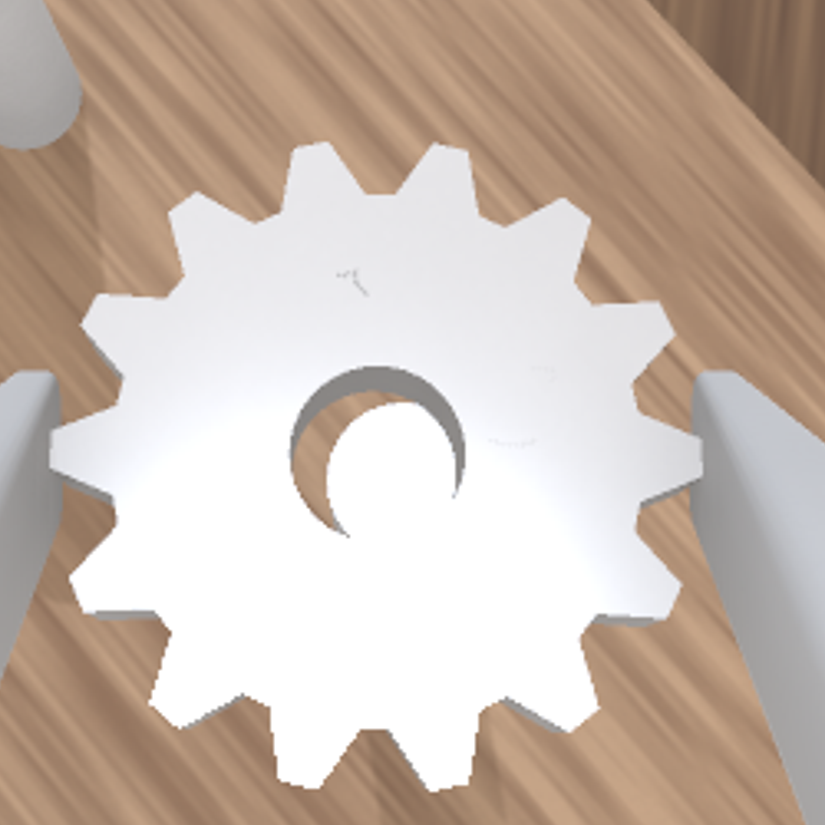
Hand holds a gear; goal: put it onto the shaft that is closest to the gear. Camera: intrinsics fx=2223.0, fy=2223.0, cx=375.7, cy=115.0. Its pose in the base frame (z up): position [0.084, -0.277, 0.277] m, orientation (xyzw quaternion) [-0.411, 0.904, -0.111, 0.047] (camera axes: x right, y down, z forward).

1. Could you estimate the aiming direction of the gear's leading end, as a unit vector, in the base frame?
[-0.01, 0.03, -1.00]
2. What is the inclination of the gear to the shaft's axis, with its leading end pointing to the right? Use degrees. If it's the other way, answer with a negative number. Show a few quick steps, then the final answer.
Leading end at (374, 473)
10 mm back along its center line: (376, 457)
If it were straight, that would be at (374, 461)
The difference has a component of 2.0 px to the right
At about 13.8 px/mm, that's 2.0 / 13.8 = 0.1 mm
Its top leans asin(0.1 / 10) = 1° that way, so its leading end points to the left
So: -1
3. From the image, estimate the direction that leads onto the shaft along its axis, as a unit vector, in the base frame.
[0.00, 0.00, -1.00]
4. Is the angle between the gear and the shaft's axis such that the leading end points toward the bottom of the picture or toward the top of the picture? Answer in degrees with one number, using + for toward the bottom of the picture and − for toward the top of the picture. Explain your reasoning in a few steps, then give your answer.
Leading end at (374, 473)
10 mm back along its center line: (376, 457)
If it were straight, that would be at (374, 461)
The difference has a component of 4.4 px toward the top of the picture
At about 13.91 px/mm, that's 4.4 / 13.91 = 0.3 mm
Its top leans asin(0.3 / 10) = 2° that way, so its leading end points toward the bottom of the picture
So: 2
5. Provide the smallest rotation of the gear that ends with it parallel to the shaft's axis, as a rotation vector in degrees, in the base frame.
[-2, -1, 0]
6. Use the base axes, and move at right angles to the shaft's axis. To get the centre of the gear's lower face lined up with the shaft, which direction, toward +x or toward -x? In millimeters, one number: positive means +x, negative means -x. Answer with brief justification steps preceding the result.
Move to the right ≈ 2.5 mm, along [-0.66, -0.75, 0.00]
Move toward the bottom of the picture ≈ -0.1 mm, along [-0.75, 0.66, 0.00]
x: 2.5 × -0.66 + -0.1 × -0.75 = -1.6 mm
So: -1.6
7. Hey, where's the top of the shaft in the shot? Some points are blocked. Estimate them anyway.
(404, 479)
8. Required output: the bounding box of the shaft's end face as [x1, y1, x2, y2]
[327, 403, 480, 558]
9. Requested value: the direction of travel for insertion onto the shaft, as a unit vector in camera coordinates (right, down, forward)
[-0.01, 0.24, 0.97]
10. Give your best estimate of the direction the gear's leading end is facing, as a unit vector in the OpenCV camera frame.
[-0.02, 0.27, 0.96]
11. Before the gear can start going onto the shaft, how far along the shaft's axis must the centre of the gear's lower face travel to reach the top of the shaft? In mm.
Hard to tell from nearly end-on: probably 0 to 14 mm. A side view would help.
